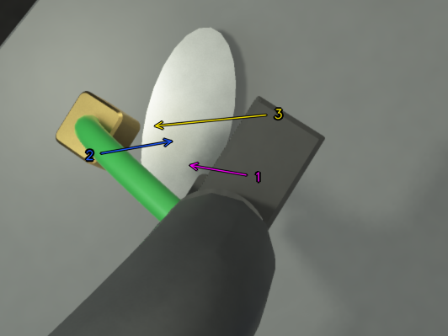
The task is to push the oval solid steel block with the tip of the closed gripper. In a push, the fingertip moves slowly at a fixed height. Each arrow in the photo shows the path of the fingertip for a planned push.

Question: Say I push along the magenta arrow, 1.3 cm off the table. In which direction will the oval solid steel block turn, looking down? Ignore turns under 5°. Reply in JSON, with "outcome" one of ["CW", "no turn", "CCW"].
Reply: {"outcome": "CW"}

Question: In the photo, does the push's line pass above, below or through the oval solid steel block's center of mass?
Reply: Below it

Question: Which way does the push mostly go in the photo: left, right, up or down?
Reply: left

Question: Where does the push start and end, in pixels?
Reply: From (246, 175) to (190, 165)
